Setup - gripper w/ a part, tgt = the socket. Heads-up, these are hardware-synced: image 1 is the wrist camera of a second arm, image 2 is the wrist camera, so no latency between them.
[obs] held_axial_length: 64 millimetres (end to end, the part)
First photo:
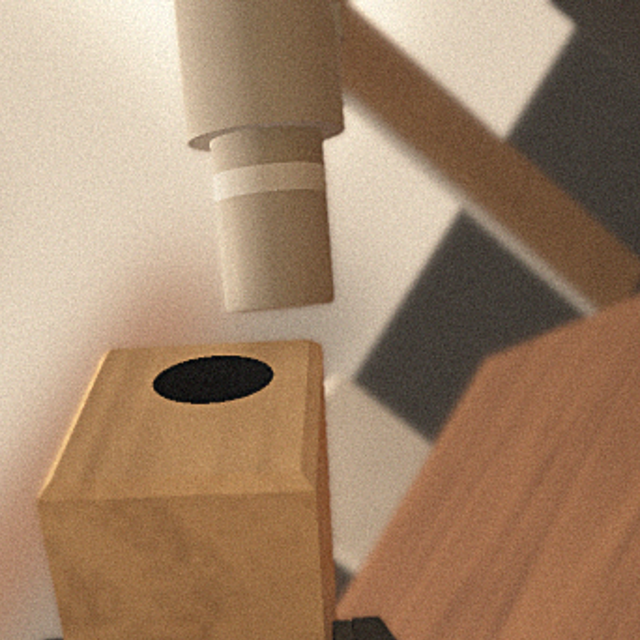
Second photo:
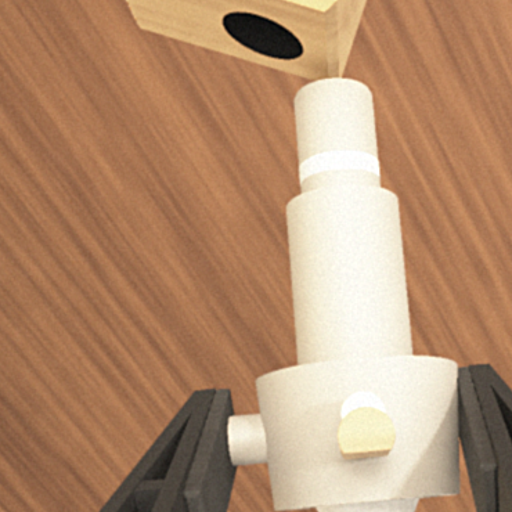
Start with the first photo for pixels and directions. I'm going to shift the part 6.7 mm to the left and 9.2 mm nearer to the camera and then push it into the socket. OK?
Not yet. Tilt the part's tail end 22° nearer to the camera, pivoting on its tip. Then make that move, and push it straight in.
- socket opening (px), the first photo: (213, 378)
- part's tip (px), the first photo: (280, 308)
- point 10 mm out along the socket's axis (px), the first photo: (201, 267)
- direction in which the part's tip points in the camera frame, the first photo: [0.09, 0.98, 0.19]
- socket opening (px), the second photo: (262, 36)
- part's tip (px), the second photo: (332, 96)
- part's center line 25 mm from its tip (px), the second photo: (348, 278)
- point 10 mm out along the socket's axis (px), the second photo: (238, 108)
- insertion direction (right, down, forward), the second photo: [0.29, -0.95, 0.13]
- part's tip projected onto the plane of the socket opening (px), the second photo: (338, 79)
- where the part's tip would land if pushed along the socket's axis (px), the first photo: (282, 334)
